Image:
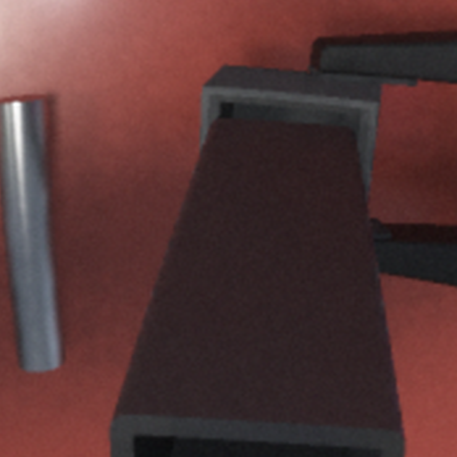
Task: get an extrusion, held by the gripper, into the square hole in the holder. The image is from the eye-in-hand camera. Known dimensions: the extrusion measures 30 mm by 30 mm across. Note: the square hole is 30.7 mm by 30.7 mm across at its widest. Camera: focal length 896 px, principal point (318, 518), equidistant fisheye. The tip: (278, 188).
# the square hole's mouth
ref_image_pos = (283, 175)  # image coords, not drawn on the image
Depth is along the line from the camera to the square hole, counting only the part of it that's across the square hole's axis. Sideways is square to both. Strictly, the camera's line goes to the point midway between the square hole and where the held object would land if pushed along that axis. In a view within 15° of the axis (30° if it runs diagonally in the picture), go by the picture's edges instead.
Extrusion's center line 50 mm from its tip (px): (270, 291)
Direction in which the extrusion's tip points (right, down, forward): [-0.01, -0.65, 0.76]
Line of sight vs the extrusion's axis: 20 deg
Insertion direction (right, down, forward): [0.10, -0.64, 0.76]
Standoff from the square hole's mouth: 8.6 mm
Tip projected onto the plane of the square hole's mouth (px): (283, 175)
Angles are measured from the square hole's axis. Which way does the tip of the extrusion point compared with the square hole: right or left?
Left
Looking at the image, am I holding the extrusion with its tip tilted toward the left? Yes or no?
Yes
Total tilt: 6 deg
